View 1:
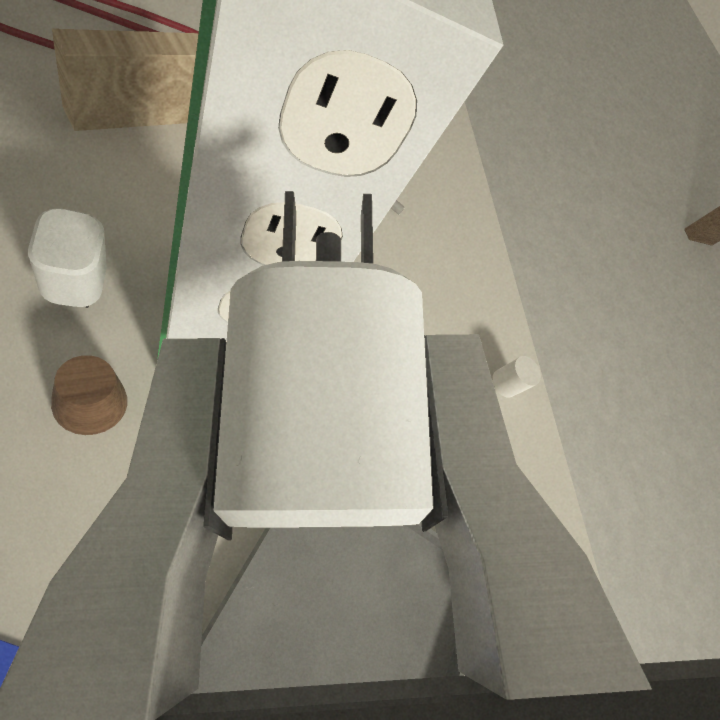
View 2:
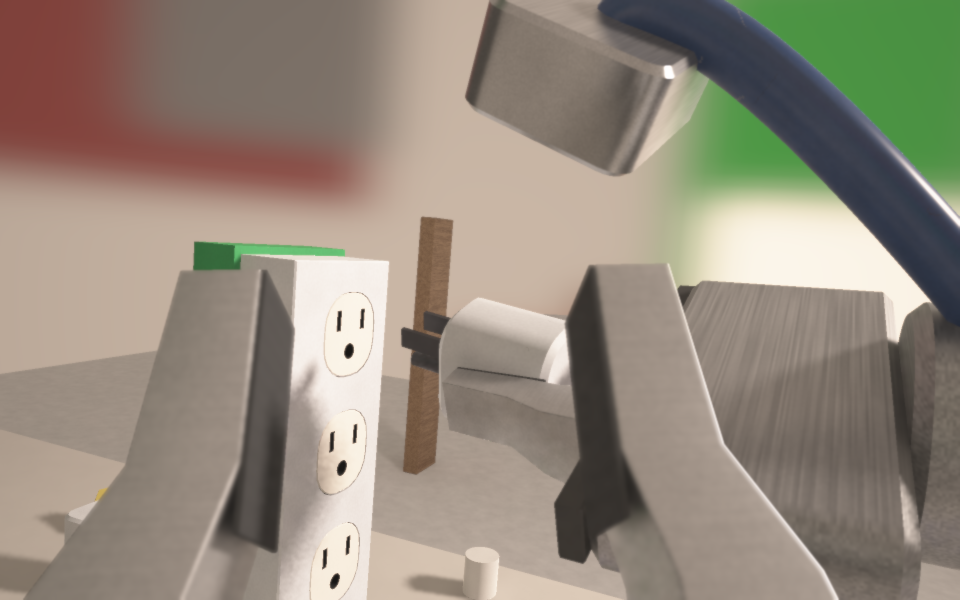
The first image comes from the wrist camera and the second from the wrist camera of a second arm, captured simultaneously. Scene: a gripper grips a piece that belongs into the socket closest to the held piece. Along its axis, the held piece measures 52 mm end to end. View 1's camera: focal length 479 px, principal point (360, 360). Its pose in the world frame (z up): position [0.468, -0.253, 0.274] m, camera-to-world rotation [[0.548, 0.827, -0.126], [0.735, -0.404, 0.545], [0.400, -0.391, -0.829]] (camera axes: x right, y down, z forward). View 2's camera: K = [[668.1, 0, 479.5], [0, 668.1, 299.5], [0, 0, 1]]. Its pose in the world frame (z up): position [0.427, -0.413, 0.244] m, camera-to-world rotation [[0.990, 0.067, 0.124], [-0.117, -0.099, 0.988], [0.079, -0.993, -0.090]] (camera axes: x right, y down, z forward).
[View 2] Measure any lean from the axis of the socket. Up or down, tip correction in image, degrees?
Down 7°
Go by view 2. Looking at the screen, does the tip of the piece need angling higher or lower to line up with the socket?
Lower
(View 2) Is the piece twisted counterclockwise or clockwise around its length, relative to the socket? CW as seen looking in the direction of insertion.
Counterclockwise
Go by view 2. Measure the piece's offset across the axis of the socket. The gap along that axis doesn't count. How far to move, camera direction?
5.6 mm away from the camera.
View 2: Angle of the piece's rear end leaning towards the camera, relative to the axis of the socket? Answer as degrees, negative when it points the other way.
-3
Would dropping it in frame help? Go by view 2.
Yes
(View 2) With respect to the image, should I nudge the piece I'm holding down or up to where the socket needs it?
down
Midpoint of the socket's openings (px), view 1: (346, 122)
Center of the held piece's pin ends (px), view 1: (328, 219)
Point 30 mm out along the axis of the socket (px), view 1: (351, 235)
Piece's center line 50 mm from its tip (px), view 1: (325, 511)
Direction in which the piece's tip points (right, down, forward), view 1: [-0.01, -0.96, 0.29]
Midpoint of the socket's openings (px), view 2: (350, 334)
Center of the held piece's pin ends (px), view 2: (413, 341)
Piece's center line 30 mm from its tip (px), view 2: (496, 368)
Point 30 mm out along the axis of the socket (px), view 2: (423, 346)
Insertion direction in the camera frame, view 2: [-0.89, -0.11, 0.45]
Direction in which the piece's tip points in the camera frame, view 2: [-0.88, -0.24, 0.42]
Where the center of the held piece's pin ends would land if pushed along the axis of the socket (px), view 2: (340, 329)
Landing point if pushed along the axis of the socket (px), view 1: (326, 105)
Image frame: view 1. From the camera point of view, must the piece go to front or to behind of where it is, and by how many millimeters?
To behind, 3.9 mm
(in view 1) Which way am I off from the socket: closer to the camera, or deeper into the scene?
Closer to the camera.
